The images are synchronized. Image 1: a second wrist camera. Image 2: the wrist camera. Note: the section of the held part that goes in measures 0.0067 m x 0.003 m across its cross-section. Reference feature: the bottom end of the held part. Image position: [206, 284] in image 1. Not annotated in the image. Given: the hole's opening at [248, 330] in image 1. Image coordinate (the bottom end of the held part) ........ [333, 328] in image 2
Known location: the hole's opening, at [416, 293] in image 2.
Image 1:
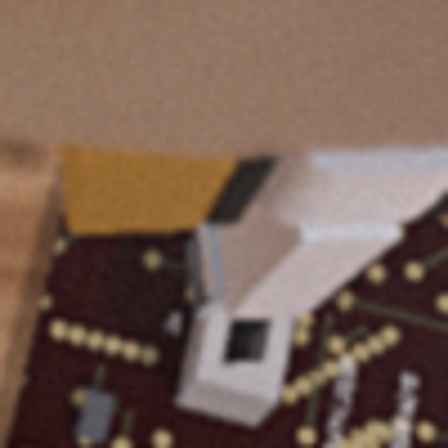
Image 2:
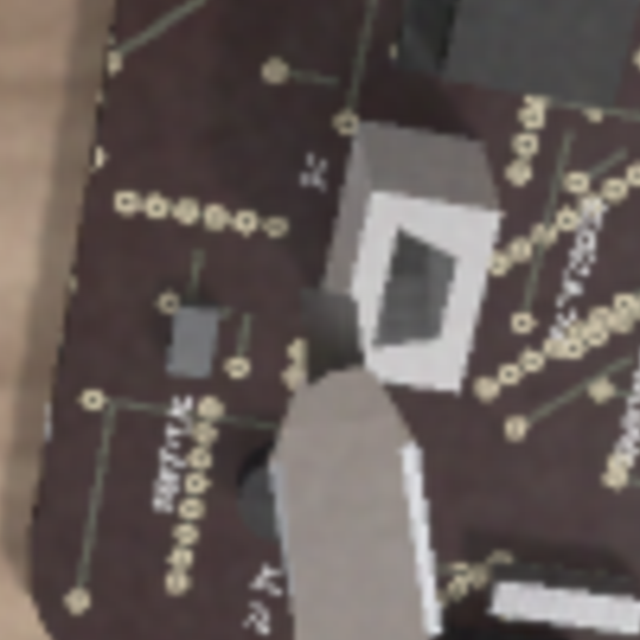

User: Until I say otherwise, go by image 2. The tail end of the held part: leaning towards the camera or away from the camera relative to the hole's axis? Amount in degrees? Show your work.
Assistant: If it were straight, the held part would be seen about 26° from end-on
It's seen about 30° from end-on
Its tail end leans 30 - 26 = 4° away from the camera, so its tip points towards the camera
=> away, 4 degrees

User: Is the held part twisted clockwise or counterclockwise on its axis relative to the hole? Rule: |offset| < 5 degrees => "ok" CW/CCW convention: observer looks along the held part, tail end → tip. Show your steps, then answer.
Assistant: Across its tip, its midline runs from [310, 330] to [355, 325]
Matched to the hole, that would run from [311, 324] to [354, 331]
So it's rolled about 18° counterclockwise
=> counterclockwise

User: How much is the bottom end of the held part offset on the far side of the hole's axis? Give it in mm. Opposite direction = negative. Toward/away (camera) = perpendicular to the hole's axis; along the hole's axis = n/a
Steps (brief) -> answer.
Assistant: Image 2: tip at [333, 328], hole at [416, 293]
Image 1: tip at [206, 284], hole at [248, 330]
Let g be the gap along the axis, d the offset away from image 2's camera, and s the offset to the right in image 2
s ≈ -5.0 mm
In image 2 it looks 0.9 mm out along the axis: 0.43 g + 0.9 d + 0.03 s = 0.9
In image 1 it looks 0.9 mm out along the axis: 0.33 g - 0.66 d + 0.68 s = 0.9
Solving: g = 7.9 mm, d = -2.6 mm
=> -2.6

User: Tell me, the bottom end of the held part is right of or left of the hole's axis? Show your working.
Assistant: Tip at [333, 328], hole at [416, 293]
Gap along the axis ≈ 7.9 mm
Pushed straight in, it lands at [323, 268]
Its miss has a component of 86.5 px left
Scale that way ≈ 17.28 px/mm
Offset = 86.5 / 17.28 = 5.0 mm
=> left

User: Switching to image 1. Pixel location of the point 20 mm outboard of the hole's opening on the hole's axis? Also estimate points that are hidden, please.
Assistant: [298, 268]

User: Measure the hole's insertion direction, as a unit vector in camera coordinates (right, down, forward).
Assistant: [0.03, 0.38, 0.92]

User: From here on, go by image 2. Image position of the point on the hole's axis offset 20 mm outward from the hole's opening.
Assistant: [450, 455]

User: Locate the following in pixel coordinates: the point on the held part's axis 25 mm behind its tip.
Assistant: [359, 580]

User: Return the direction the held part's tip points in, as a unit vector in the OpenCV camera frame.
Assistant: [-0.11, -0.63, 0.77]

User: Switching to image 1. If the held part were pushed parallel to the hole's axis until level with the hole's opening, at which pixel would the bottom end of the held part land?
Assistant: [190, 307]
